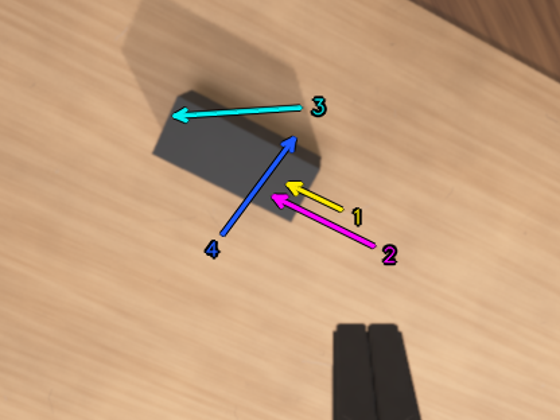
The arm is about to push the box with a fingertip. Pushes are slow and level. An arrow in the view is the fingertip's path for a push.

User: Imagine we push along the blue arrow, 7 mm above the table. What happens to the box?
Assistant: It slides, and turns counterclockwise by about 55° (seen from above).
